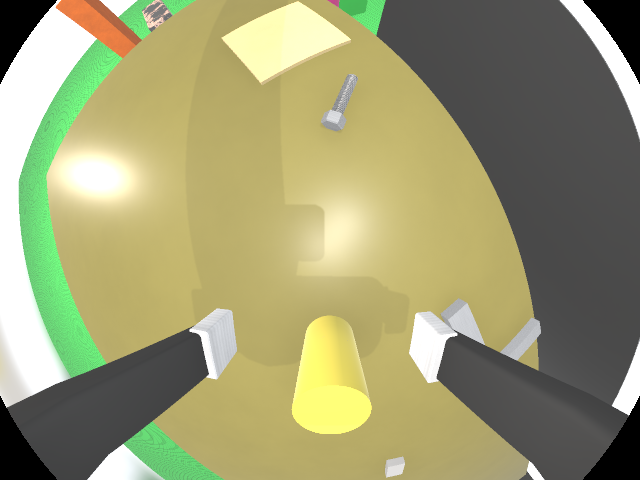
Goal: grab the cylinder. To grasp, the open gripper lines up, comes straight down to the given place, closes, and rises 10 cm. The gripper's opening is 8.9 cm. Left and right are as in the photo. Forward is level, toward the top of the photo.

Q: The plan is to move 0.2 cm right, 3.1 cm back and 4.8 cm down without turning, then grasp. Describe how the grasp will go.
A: It's held firmly, and lifts cleanly.

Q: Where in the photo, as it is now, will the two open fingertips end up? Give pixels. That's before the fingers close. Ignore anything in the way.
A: (266, 340) and (386, 341)

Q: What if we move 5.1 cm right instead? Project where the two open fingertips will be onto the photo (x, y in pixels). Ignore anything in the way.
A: (337, 337) and (487, 321)

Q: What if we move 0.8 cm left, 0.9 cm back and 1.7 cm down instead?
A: (234, 331) and (387, 336)

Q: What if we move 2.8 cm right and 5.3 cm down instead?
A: (300, 301) and (420, 299)

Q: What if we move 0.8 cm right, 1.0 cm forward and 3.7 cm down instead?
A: (267, 293) and (405, 293)
